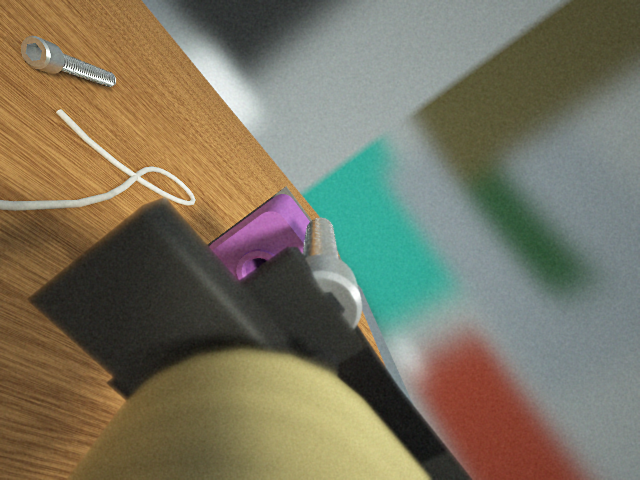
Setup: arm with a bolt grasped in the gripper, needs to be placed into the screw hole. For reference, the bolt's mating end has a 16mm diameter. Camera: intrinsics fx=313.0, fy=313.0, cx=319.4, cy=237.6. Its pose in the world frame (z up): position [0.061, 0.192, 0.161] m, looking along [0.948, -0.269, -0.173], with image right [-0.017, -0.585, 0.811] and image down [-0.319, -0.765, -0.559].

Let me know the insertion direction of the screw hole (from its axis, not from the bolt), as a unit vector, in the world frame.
[1.00, -0.03, 0.00]
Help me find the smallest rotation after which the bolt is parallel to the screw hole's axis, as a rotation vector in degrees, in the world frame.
[0, 0, 0]
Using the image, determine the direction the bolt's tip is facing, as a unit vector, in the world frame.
[1.00, -0.03, 0.00]
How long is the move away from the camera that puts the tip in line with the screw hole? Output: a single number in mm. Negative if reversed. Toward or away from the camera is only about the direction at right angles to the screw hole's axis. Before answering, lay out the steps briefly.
Tip at x=319, y=230, screw hole at x=259, y=272
Gap along the axis ≈ 0.2 mm
Pushed straight in, it lands at x=319, y=230
Its miss has a component of 56.3 px nearer to the camera
Scale that way ≈ 1.61 px/mm
Offset = 56.3 / 1.61 = 35.0 mm
=> +35.0
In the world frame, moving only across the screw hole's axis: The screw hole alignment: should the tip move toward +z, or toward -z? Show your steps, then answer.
Move to the right ≈ -27.5 mm, along [-0.02, -0.79, 0.61]
Move further from the camera ≈ 34.9 mm, along [-0.02, -0.61, -0.79]
z: -27.5 × 0.61 + 34.9 × -0.79 = -44.3 mm
=> -z
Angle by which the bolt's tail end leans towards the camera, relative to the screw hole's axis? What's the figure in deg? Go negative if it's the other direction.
0
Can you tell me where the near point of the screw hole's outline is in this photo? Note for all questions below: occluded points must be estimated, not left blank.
x=262, y=259
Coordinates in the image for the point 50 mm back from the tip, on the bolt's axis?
x=320, y=263
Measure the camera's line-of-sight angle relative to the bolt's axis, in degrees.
16°
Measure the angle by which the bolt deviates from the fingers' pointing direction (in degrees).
0°
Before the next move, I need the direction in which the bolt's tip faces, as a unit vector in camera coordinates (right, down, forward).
[0.00, -0.29, 0.96]
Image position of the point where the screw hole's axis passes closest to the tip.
x=259, y=272
